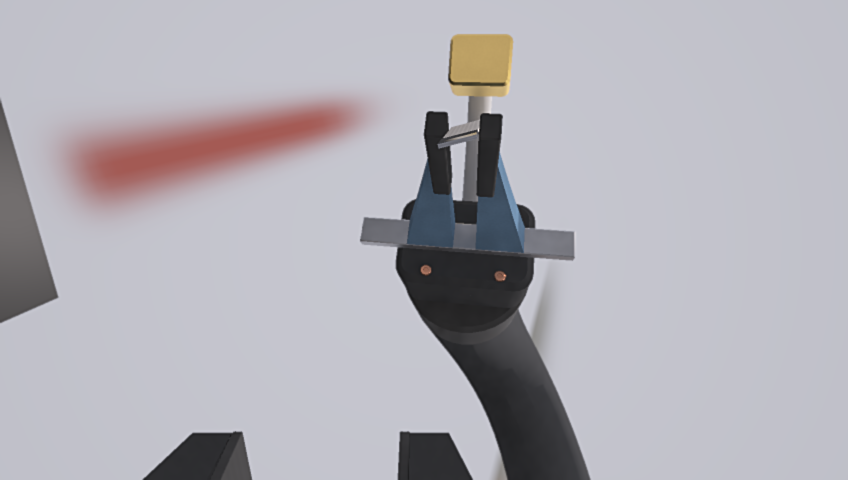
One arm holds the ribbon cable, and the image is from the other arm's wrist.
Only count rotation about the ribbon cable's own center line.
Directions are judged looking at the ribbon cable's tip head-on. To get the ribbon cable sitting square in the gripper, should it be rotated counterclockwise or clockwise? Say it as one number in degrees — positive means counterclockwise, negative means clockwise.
-17
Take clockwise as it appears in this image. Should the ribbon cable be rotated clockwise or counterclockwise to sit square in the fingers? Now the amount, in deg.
Clockwise, 17°
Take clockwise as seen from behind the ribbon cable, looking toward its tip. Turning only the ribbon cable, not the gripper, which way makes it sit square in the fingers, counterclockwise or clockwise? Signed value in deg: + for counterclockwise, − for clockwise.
17
